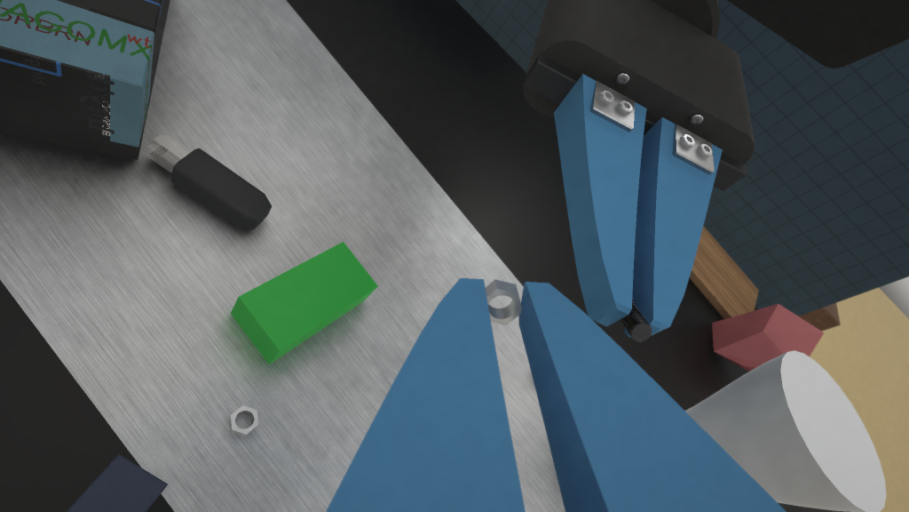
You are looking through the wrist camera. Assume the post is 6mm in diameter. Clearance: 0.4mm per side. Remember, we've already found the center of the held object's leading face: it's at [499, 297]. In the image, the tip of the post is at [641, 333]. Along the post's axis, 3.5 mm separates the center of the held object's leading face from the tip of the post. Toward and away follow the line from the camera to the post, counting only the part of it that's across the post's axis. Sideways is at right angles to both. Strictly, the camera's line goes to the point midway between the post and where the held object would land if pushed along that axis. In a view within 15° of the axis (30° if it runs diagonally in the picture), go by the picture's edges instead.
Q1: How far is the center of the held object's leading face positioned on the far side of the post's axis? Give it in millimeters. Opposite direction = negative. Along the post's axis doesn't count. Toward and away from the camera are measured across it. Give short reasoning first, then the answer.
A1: Leading end at [499, 297], post at [641, 333]
Gap along the axis ≈ 3.5 mm
Pushed straight on, it lands at [498, 290]
Its miss has a component of 92.6 px closer to the camera
Scale that way ≈ 3.19 px/mm
Offset = 92.6 / 3.19 = 29.0 mm
=> -29.0

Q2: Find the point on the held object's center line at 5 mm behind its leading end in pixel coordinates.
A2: [501, 307]

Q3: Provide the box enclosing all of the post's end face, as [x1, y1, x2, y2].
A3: [631, 324, 652, 342]

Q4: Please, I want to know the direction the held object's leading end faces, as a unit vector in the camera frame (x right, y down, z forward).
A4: [0.00, -0.42, 0.91]

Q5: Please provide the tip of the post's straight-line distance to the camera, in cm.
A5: 14.0 cm

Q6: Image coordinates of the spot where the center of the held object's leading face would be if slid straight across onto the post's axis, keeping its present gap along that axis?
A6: [646, 340]
